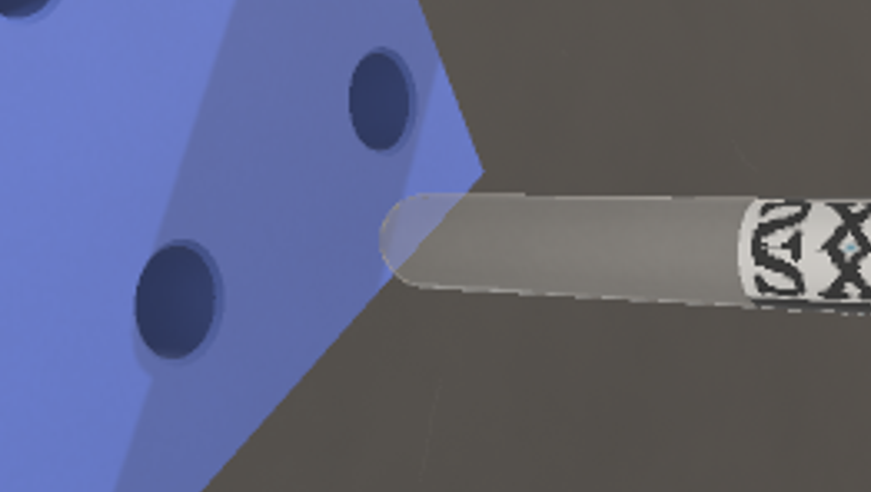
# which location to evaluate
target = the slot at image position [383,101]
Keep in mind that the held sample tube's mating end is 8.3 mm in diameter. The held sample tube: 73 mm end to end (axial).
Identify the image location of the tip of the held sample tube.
(390, 239)
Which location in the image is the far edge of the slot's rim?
(413, 103)
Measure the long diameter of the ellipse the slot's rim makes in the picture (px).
98
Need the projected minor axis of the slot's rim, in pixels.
60
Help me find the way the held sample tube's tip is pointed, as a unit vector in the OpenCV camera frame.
[-0.73, 0.05, 0.68]
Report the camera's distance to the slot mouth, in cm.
16.5 cm
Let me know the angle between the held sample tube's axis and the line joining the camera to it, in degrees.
52
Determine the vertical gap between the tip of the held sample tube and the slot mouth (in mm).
8
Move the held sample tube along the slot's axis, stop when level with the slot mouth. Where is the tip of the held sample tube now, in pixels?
(319, 237)
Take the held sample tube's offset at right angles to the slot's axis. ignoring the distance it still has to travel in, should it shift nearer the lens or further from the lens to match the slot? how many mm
further from the lens, 10 mm
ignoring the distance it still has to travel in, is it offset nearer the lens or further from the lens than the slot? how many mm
nearer the lens, 10 mm
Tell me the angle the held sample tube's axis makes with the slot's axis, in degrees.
0
